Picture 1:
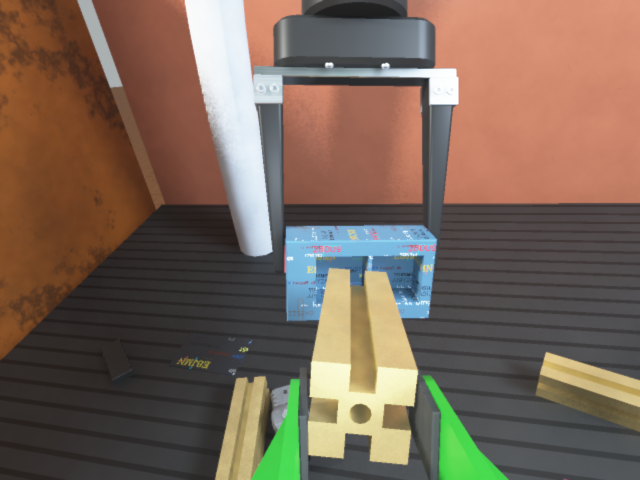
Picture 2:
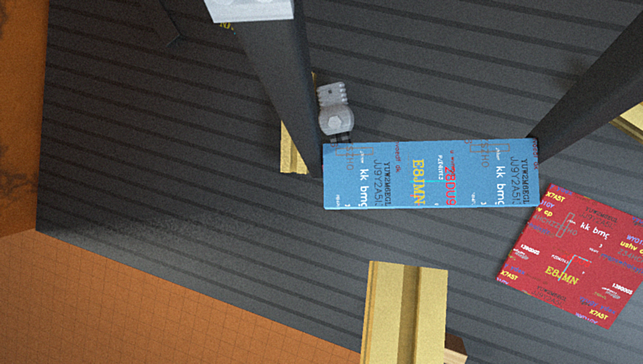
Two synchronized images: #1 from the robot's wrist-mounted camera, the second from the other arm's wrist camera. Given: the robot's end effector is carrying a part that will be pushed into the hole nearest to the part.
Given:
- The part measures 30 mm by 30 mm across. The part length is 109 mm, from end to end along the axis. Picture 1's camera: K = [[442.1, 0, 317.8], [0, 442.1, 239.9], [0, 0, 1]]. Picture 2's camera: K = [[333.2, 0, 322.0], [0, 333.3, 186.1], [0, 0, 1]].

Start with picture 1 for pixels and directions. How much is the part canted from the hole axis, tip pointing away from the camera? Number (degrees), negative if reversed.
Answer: 11
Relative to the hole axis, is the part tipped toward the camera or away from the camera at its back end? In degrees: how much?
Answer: toward, 11 degrees
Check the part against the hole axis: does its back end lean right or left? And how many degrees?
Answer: left, 5 degrees
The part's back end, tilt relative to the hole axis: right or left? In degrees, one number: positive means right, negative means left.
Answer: -5
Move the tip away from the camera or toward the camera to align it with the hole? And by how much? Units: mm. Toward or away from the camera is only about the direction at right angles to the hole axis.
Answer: away, 1 mm
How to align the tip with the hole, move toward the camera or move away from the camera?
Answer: away
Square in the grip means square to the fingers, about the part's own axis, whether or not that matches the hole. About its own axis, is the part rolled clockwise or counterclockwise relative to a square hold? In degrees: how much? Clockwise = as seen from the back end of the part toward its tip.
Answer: clockwise, 5 degrees
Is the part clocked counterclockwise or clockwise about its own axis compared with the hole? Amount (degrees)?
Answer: clockwise, 3 degrees
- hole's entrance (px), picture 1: [341, 280]
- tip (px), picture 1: [355, 297]
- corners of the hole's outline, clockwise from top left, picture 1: [315, 256], [368, 256], [366, 303], [315, 304]
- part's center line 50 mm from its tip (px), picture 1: [357, 334]
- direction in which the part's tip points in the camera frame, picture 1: [0.07, -0.18, 0.98]
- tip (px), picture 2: [405, 265]
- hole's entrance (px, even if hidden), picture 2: [393, 207]
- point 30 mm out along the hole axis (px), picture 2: [395, 269]
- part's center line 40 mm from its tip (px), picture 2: [398, 355]
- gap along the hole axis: 27 mm
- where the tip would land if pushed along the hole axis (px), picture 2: [403, 207]
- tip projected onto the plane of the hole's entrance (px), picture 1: [349, 276]
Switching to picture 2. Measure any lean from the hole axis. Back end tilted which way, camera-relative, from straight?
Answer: Toward the camera.
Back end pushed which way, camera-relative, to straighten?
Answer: Away from the camera.
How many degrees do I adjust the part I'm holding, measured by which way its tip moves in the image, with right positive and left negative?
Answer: -6°
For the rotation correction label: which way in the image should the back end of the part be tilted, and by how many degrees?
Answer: Right, 6°
